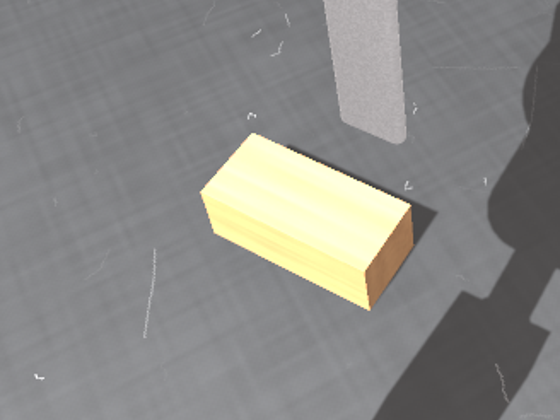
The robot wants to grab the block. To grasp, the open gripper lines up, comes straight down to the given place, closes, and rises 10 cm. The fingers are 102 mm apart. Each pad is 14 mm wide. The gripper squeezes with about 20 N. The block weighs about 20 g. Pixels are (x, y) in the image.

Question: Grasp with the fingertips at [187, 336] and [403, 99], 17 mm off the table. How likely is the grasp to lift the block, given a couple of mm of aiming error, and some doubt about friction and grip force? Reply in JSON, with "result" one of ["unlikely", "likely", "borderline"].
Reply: {"result": "likely"}
